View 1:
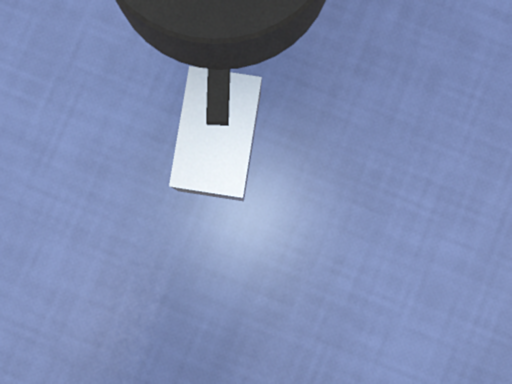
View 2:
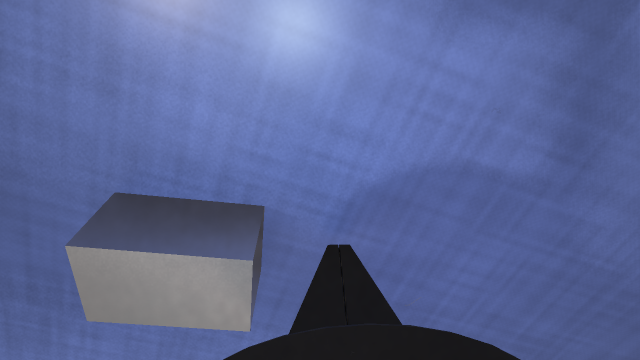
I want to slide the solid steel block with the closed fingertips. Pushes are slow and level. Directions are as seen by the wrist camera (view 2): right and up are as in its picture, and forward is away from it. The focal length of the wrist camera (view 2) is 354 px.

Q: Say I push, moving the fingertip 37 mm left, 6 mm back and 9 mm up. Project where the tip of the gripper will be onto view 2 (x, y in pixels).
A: (236, 228)

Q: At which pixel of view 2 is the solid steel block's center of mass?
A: (180, 260)

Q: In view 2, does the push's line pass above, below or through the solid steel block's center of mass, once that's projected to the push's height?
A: Above it

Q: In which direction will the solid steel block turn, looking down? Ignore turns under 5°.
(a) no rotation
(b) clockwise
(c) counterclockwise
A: c
